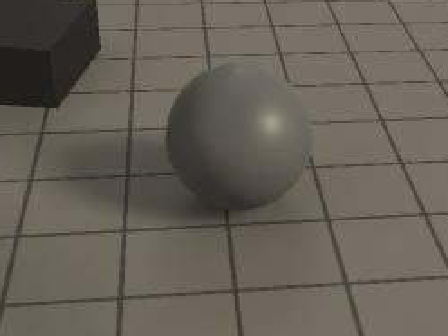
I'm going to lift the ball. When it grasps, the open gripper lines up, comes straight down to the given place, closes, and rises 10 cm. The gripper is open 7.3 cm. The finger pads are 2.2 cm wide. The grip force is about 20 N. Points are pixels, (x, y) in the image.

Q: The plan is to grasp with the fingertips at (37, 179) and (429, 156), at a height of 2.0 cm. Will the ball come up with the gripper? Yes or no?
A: No
